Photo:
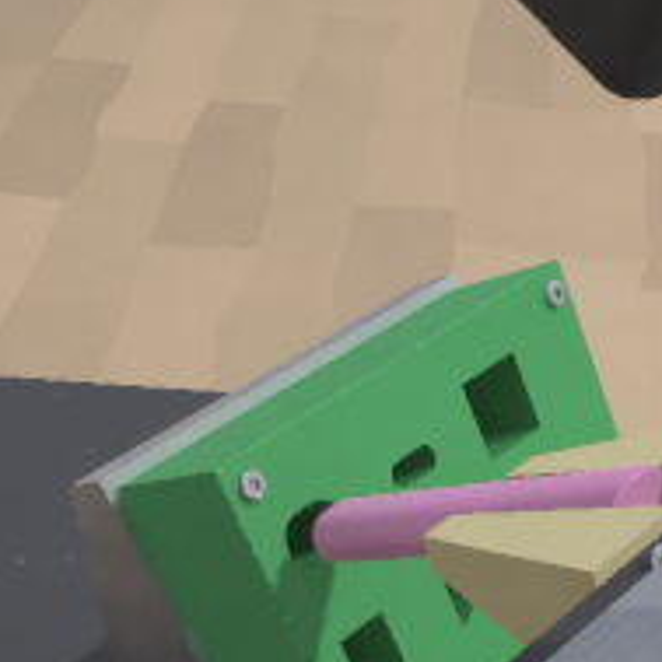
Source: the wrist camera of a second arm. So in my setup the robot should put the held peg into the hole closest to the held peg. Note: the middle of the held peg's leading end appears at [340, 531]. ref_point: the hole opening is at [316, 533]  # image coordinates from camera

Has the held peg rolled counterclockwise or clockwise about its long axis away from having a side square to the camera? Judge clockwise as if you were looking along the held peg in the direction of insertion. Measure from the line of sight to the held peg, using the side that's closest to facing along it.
counterclockwise
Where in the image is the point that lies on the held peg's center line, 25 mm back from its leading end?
[429, 523]
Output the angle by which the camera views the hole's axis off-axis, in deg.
35.8
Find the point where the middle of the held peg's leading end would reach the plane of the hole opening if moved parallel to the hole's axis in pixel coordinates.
[315, 533]
